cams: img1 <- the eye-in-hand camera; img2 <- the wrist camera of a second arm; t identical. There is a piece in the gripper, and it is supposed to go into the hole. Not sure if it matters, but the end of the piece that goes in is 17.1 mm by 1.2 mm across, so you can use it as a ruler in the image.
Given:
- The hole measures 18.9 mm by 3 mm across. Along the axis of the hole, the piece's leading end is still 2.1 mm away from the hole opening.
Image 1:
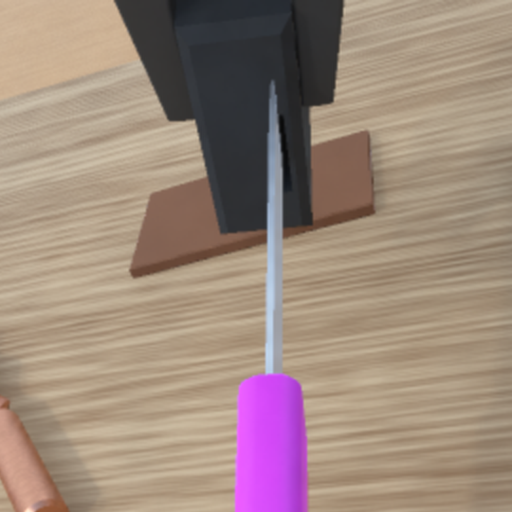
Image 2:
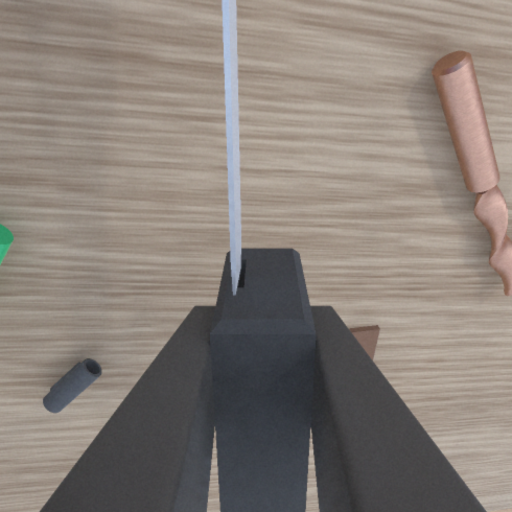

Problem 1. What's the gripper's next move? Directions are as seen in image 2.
Shift the piece 0.7 mm to the right and 9.8 mm away from the viewer. Then guide it straight in.
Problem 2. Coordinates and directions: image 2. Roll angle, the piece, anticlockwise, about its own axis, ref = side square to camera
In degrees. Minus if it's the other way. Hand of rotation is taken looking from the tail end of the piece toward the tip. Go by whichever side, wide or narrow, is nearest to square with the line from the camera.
-5
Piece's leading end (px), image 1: (276, 120)
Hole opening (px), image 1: (281, 155)
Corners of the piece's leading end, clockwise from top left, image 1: (271, 80), (273, 80), (281, 156), (278, 156)
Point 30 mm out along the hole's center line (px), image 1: (281, 257)
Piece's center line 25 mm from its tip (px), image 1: (275, 206)
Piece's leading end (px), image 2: (237, 280)
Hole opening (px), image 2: (239, 272)
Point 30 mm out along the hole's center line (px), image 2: (236, 153)
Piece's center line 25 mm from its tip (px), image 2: (234, 173)
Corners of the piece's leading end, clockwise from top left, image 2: (238, 267), (240, 267), (235, 295), (233, 295)
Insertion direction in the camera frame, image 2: [0.00, 0.90, 0.44]
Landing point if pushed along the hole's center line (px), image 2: (237, 288)
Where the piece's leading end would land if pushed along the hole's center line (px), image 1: (276, 113)
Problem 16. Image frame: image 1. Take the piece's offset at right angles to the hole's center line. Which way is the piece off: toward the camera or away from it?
Toward the camera, 9.7 mm.
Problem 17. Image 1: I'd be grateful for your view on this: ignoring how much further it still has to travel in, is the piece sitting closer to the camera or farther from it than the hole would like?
closer
